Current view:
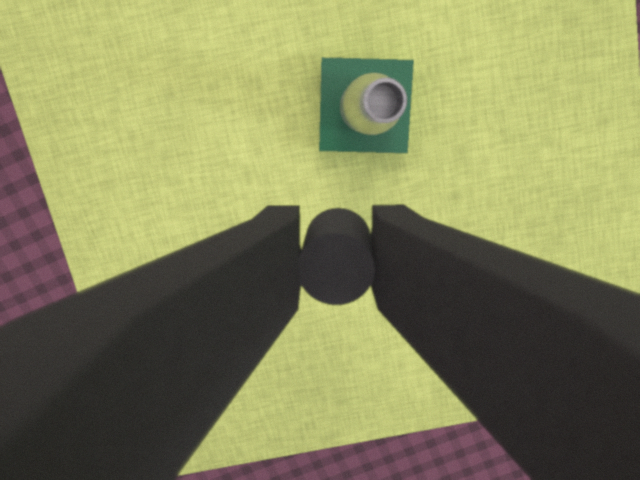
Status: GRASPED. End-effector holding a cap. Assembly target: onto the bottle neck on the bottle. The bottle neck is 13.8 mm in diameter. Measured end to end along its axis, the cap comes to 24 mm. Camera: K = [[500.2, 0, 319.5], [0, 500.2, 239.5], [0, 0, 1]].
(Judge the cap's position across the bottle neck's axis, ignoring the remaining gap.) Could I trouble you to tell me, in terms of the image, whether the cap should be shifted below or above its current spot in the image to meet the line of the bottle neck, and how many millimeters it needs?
Above, 39.9 mm

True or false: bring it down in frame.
False

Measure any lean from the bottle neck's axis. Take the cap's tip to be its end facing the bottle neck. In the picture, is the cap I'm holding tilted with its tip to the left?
No

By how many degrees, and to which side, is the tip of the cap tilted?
3° to the right

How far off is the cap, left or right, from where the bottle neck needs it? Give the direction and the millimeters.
15.3 mm left

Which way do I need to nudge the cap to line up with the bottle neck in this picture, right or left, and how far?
Right, 15.3 mm

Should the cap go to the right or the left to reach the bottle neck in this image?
The right

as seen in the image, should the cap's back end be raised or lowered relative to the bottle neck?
it should be raised.

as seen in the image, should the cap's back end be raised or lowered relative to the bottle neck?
it should be raised.

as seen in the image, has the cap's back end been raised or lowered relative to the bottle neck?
it's been lowered.
